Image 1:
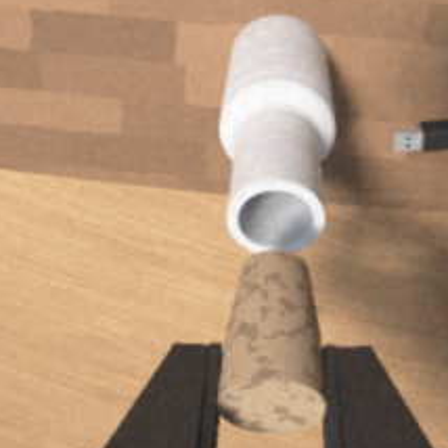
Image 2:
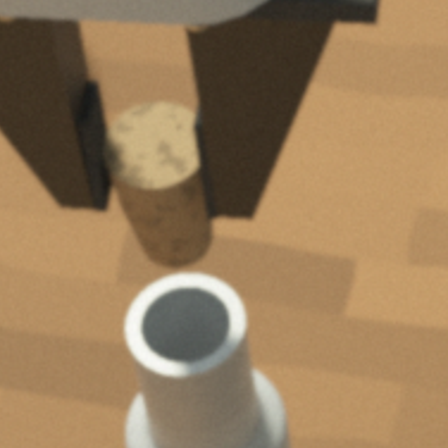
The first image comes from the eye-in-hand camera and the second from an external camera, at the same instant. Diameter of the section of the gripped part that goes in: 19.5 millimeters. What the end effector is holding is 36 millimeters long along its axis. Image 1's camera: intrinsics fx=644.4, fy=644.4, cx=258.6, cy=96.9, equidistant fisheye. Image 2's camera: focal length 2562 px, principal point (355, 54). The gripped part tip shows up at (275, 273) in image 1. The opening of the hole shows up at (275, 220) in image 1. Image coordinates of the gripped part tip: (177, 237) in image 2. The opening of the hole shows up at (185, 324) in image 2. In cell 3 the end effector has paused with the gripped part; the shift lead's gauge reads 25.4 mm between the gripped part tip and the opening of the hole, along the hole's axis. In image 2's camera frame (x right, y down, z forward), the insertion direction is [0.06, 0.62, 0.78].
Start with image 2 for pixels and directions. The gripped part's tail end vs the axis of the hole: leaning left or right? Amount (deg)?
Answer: Left, 1°
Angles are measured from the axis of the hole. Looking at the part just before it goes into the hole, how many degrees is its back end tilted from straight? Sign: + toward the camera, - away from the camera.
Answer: +3°
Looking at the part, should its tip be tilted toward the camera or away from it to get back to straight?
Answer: toward
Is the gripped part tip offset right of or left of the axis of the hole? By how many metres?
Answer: Right, 0.0018 m
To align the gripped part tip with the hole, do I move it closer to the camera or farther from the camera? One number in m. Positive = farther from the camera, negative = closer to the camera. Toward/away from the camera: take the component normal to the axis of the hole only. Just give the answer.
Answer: -0.0051
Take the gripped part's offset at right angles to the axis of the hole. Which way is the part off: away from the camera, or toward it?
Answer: away
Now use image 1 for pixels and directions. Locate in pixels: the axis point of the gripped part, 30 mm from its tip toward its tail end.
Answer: (271, 384)
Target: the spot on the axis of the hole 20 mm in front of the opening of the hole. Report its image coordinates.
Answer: (274, 273)
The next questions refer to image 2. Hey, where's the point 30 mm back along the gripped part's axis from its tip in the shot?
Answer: (158, 160)
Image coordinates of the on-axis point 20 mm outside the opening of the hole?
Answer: (175, 273)
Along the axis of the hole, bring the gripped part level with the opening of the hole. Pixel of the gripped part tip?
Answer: (189, 303)
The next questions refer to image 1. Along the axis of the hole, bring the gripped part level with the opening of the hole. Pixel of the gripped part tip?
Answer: (276, 204)
